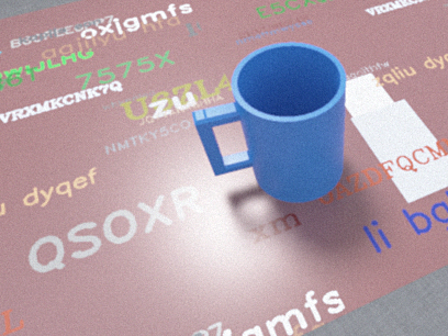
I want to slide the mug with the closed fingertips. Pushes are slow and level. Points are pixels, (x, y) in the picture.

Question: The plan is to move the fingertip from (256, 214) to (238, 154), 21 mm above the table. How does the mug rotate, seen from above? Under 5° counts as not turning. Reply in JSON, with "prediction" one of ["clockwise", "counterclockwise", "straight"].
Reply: {"prediction": "clockwise"}
